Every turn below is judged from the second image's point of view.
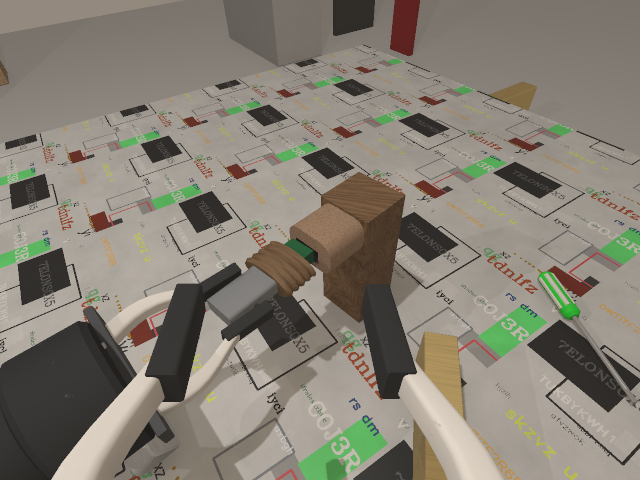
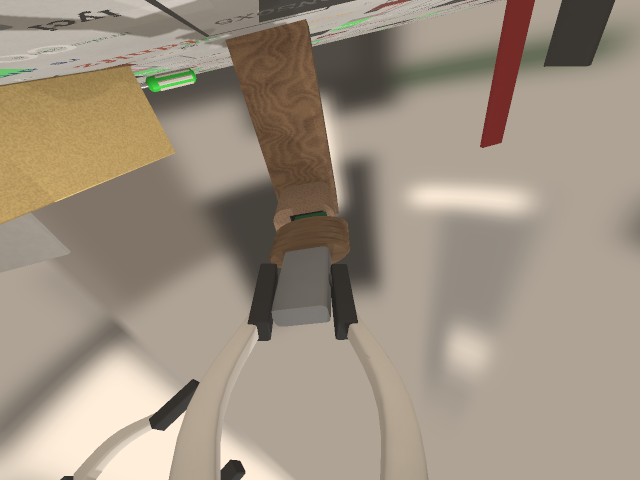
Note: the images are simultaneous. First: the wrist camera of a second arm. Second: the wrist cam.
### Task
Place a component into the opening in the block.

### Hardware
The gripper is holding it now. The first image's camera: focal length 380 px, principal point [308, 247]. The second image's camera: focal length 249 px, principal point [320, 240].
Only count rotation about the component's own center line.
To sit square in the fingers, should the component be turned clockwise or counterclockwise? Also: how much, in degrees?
15° clockwise
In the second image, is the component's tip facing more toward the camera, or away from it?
Away
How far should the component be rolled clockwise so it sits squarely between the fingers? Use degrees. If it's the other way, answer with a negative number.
15
